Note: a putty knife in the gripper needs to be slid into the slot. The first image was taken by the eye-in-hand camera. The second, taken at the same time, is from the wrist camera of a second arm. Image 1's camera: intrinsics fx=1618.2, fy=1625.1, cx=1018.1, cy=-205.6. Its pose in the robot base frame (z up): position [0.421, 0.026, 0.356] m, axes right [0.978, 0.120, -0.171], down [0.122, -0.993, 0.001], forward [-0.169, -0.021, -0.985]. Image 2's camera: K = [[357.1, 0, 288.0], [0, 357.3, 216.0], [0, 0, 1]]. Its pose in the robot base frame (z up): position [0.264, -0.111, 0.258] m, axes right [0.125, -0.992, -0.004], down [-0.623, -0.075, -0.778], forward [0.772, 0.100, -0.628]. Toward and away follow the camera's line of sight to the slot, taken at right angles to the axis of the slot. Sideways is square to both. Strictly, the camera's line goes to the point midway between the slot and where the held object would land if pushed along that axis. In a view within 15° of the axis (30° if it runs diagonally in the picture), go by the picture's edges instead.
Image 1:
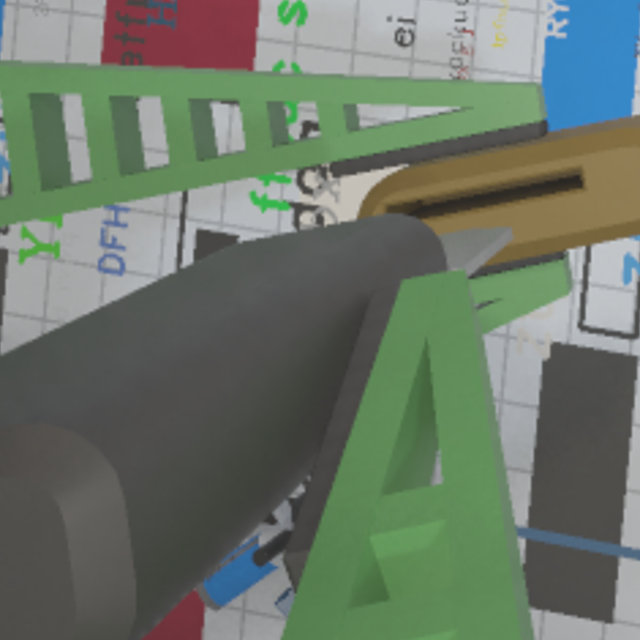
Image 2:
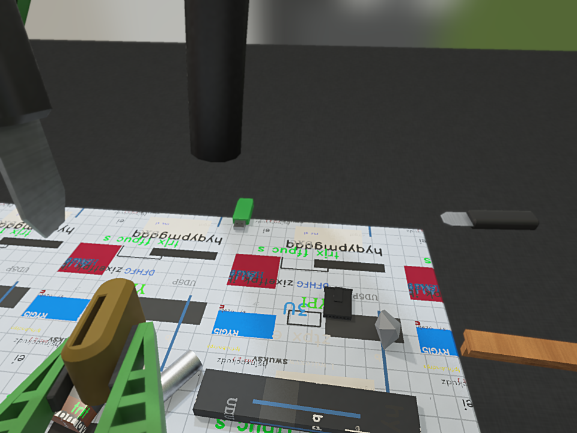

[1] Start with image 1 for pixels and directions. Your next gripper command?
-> It's lined up and straight, so guide it straight in.
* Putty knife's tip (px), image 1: [419, 241]
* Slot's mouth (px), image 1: [484, 197]
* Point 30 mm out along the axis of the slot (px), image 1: [422, 239]
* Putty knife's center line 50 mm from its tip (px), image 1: [251, 355]
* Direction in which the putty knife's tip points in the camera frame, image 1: [-0.10, 0.09, 0.99]
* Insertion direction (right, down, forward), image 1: [-0.10, 0.09, 0.99]
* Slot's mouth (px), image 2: [90, 317]
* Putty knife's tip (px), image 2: [55, 229]
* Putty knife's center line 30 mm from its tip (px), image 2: [14, 122]
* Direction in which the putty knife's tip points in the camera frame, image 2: [0.10, 0.91, 0.39]
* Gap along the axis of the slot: 0.0315 m
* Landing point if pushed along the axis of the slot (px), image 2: [90, 317]
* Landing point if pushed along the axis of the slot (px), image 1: [484, 197]
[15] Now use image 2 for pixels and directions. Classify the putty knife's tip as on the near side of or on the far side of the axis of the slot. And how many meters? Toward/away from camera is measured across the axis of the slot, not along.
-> 0.0000 m
